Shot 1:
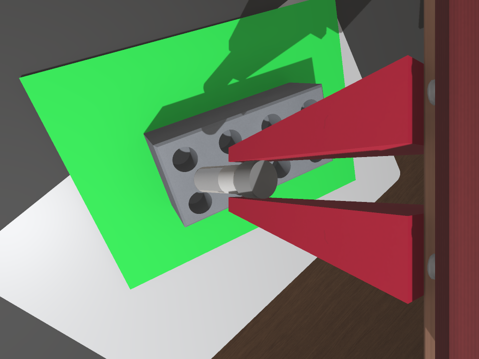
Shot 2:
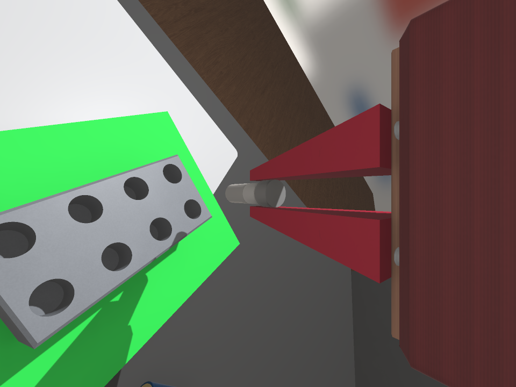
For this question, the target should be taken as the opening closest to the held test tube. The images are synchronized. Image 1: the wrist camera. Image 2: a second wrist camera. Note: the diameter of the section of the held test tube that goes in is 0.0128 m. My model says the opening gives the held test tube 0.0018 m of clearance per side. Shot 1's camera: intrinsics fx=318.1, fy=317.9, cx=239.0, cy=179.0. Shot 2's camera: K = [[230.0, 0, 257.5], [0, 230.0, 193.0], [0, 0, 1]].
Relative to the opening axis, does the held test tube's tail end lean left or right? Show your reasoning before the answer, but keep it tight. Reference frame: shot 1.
Leading end at (203, 179)
30 mm back along its center line: (241, 179)
If it were straight, that would be at (225, 199)
The difference has a component of 18.3 px right
At about 2.19 px/mm, that's 18.3 / 2.19 = 8.4 mm
Its tail end leans asin(8.4 / 30) = 16° that way, so its leading end points left
=> Right
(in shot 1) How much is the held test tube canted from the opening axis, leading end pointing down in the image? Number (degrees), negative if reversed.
+14
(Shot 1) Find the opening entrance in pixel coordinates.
(185, 159)
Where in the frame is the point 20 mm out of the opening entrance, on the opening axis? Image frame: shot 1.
(194, 167)
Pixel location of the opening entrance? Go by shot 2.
(192, 209)
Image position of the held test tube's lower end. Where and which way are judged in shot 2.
(232, 193)
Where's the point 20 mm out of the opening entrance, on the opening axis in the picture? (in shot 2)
(208, 202)
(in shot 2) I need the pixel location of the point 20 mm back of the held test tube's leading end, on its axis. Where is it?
(249, 193)
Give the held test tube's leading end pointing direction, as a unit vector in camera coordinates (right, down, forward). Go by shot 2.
[-0.63, 0.00, 0.78]
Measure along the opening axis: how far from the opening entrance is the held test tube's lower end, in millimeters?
43.5 mm
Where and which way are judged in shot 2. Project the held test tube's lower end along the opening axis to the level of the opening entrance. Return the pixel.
(194, 209)
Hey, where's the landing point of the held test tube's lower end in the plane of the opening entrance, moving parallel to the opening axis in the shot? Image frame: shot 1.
(182, 159)
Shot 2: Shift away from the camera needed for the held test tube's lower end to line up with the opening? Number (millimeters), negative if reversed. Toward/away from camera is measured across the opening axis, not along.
-1.6
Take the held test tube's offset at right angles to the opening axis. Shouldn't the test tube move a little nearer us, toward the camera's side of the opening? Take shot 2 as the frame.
Yes
